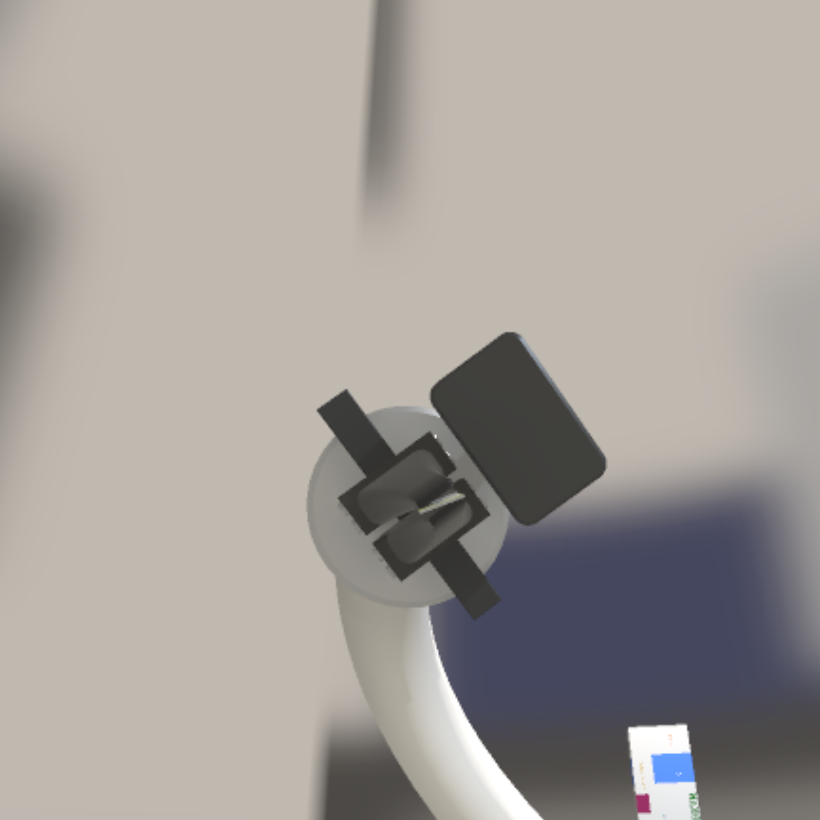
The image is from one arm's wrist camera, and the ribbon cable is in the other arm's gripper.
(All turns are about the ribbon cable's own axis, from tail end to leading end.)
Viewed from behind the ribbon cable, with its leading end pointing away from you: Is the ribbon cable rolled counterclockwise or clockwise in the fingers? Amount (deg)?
counterclockwise, 16°
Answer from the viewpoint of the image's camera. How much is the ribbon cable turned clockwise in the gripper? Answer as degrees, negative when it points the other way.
+16
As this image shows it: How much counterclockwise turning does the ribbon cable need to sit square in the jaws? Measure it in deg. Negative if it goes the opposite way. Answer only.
+16
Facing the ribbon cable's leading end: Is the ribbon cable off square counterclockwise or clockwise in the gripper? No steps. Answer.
clockwise
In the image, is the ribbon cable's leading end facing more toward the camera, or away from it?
toward
